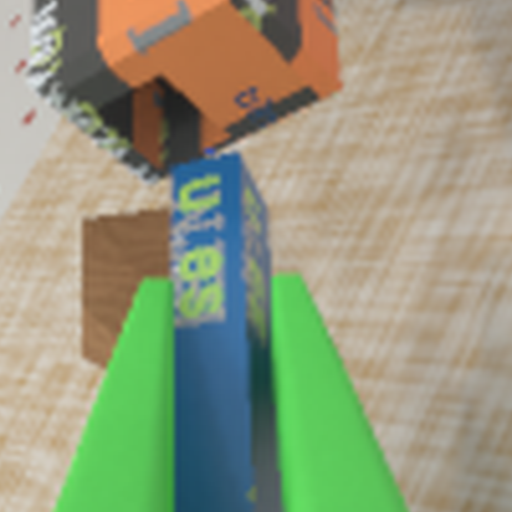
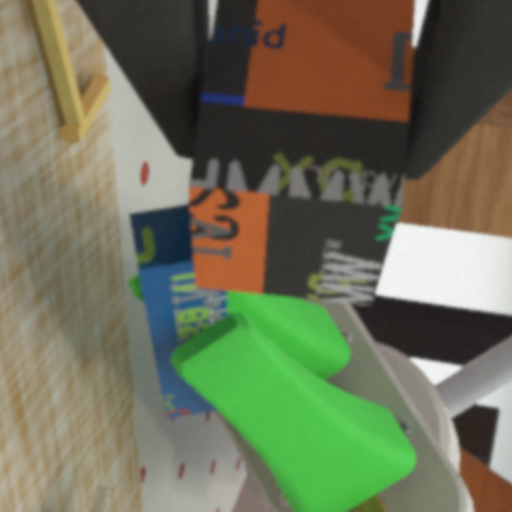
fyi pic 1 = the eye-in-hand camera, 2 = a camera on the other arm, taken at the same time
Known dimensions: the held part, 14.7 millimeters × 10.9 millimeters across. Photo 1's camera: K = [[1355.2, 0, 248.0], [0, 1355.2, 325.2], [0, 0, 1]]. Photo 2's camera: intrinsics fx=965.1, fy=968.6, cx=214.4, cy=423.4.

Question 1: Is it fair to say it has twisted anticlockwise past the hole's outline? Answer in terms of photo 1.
No

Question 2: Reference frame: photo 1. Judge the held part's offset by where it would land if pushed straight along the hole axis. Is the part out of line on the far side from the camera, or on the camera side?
On the far side from the camera, 14.2 mm.

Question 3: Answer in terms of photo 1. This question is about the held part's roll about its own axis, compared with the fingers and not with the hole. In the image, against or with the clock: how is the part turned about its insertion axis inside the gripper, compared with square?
against the clock

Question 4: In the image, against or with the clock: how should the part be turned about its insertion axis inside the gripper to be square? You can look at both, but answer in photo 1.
with the clock

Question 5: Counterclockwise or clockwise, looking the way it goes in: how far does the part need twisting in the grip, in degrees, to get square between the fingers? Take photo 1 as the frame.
clockwise, 18 degrees

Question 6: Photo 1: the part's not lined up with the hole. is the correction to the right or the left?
to the left
